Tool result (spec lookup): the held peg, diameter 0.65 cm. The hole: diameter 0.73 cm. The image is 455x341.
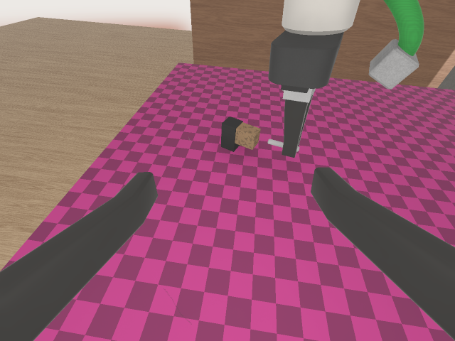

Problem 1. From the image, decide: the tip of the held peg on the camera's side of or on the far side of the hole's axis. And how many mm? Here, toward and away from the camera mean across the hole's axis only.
Hard to tell from this view: probably between 19.0 mm to the camera's side and 3.0 mm to the far side. I'd look again from closer, or from another side.

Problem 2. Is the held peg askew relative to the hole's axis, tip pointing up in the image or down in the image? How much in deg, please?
5° down

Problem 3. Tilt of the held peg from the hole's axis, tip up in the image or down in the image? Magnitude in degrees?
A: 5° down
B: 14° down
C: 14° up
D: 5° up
A

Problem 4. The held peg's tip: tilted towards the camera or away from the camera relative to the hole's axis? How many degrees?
Hard to tell from this view: probably between 30° towards and 1° away. I'd look again from closer, or from another side.
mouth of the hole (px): (256, 140)
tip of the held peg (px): (268, 141)
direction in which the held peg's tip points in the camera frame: [-0.94, -0.29, 0.19]
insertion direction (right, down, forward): [-0.86, -0.39, 0.32]
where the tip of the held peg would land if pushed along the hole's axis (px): (257, 137)
